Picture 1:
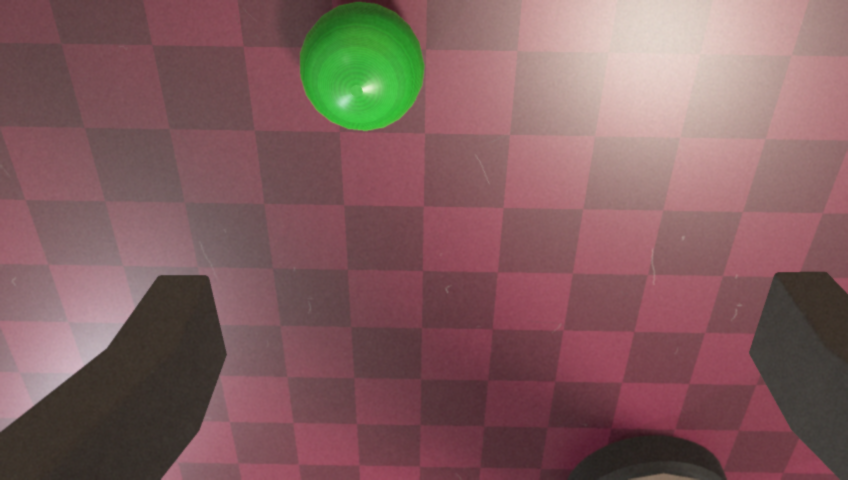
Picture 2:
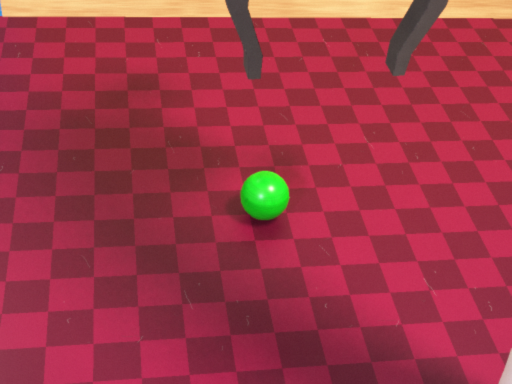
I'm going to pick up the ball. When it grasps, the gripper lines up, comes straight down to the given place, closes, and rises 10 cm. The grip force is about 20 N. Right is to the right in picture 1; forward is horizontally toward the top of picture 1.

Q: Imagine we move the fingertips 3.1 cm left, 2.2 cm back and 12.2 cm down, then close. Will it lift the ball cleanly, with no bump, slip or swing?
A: No

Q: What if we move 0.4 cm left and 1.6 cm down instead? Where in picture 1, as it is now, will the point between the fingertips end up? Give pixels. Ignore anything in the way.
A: (464, 266)

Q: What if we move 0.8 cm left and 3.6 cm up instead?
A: (449, 472)

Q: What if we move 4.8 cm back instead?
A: (477, 477)

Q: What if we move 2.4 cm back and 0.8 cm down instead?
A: (480, 377)

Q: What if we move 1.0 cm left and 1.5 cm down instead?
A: (434, 270)

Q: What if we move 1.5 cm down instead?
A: (483, 271)

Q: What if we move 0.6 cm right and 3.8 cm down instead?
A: (504, 214)

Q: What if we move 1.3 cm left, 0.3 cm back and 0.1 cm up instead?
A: (419, 328)
